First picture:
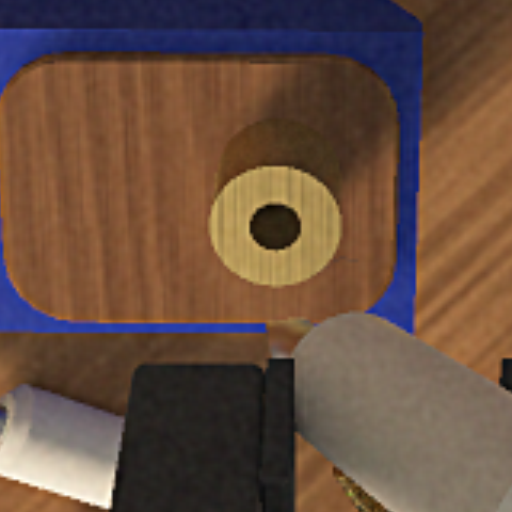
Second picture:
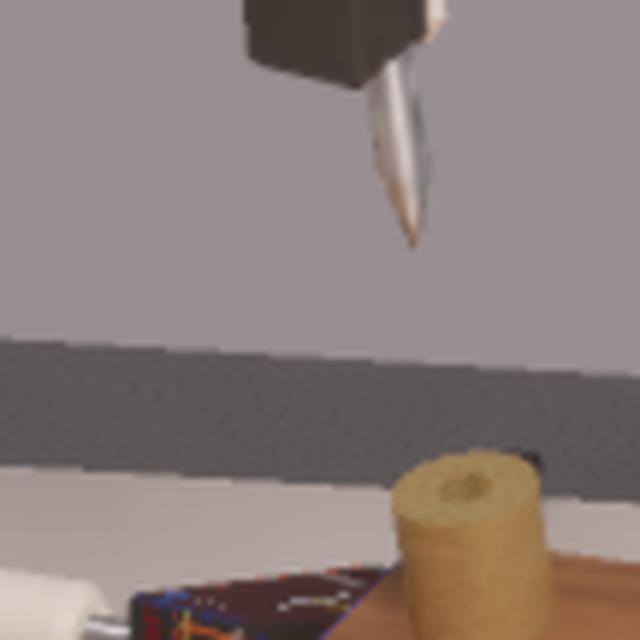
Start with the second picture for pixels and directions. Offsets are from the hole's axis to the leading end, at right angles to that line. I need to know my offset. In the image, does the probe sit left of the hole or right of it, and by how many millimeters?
Left of it, 1.1 mm
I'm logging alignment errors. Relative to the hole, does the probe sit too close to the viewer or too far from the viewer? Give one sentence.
It sits too far from the viewer.
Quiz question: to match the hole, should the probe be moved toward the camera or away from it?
Toward it
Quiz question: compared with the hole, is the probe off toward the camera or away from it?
Away from it
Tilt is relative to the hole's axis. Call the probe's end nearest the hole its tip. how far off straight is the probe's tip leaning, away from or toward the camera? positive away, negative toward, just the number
-25°
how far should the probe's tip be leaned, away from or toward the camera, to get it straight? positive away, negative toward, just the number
+25°
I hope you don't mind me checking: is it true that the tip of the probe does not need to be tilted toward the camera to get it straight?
Yes
